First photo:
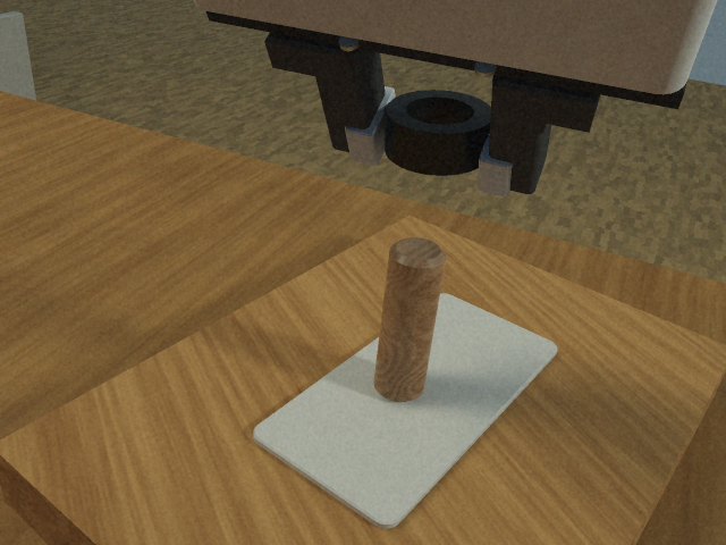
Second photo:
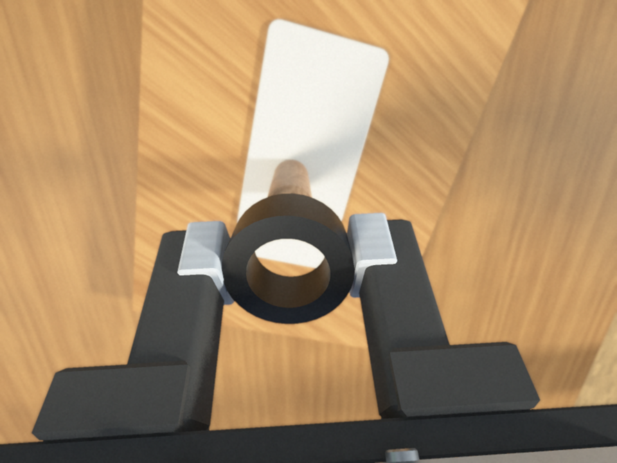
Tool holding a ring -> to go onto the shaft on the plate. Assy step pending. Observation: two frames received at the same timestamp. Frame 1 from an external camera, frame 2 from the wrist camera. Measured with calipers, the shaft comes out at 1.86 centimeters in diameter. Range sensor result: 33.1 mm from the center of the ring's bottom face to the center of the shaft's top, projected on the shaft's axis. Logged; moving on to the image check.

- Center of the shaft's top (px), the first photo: (418, 248)
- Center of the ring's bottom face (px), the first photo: (436, 151)
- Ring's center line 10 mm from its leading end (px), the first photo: (438, 120)
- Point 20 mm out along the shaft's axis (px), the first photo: (426, 191)
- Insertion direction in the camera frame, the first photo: [-0.08, 0.85, 0.52]
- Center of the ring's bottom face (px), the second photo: (290, 246)
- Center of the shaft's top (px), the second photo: (289, 210)
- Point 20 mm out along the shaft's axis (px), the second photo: (288, 231)
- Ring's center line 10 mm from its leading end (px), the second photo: (288, 267)
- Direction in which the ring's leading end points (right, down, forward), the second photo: [-0.01, -0.48, 0.88]
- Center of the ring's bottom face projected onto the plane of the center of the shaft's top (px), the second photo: (291, 208)
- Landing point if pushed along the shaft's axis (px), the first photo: (422, 247)
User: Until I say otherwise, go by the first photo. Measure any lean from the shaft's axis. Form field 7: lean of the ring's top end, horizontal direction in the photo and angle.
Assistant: Left, 3.3°
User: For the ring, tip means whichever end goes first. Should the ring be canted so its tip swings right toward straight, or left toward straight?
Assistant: Left
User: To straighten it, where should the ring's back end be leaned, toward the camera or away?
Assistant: It should be leaned away from the camera.
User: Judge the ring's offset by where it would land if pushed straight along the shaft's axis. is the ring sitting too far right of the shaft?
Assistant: yes
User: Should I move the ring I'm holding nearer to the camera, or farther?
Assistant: I should move it nearer.
